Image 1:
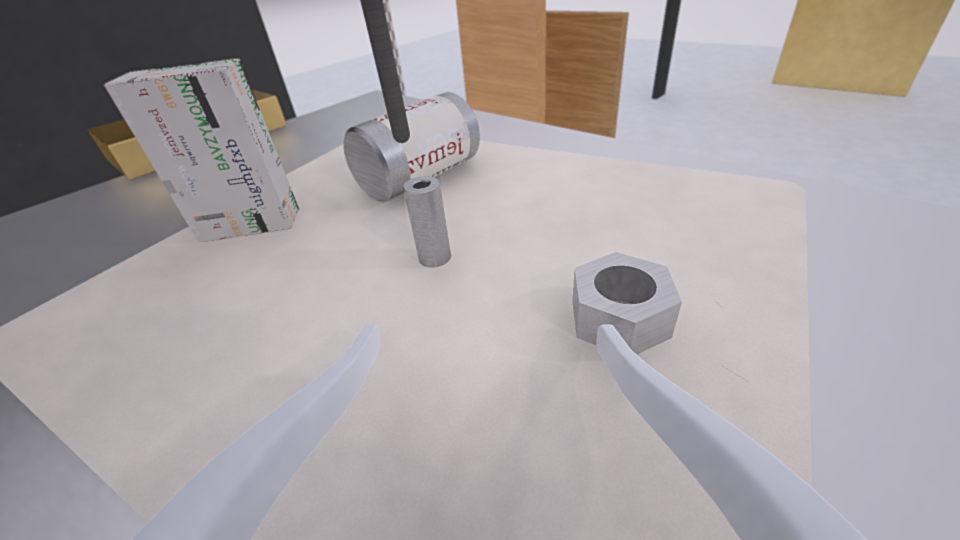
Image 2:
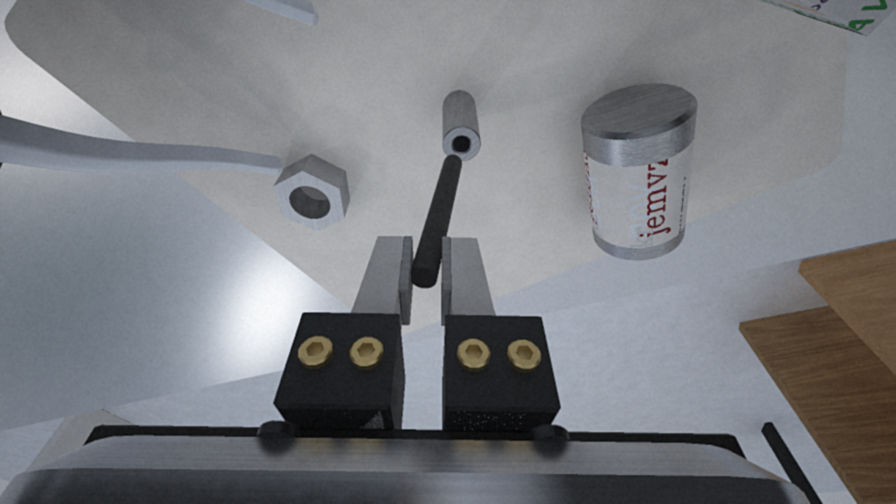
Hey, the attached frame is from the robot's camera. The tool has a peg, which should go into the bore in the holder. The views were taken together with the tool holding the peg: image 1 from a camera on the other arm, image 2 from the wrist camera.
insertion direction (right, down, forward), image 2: [0.00, -0.67, 0.74]
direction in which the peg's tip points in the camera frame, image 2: [0.14, -0.63, 0.77]
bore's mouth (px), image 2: [461, 145]
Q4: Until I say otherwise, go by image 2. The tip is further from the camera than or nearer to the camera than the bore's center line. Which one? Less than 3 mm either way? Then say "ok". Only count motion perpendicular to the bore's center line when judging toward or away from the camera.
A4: nearer
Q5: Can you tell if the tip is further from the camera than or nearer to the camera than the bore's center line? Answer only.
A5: nearer
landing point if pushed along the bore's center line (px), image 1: [412, 190]
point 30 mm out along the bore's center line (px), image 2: [464, 187]
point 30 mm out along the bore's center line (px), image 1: [406, 109]
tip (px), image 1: [403, 141]
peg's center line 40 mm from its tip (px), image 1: [376, 21]
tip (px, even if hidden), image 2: [453, 159]
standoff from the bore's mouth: 19.9 mm
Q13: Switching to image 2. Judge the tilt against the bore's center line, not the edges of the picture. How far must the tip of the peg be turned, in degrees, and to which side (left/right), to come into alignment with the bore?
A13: 7.5 degrees, left
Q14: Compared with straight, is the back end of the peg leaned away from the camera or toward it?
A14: Toward the camera
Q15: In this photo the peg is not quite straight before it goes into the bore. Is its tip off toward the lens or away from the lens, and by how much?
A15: Away from the lens, 3.6°
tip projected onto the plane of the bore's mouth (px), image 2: [452, 133]
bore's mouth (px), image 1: [421, 184]
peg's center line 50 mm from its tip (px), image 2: [429, 252]
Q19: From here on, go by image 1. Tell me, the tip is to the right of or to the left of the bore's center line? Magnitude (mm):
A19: left, 3.7 mm
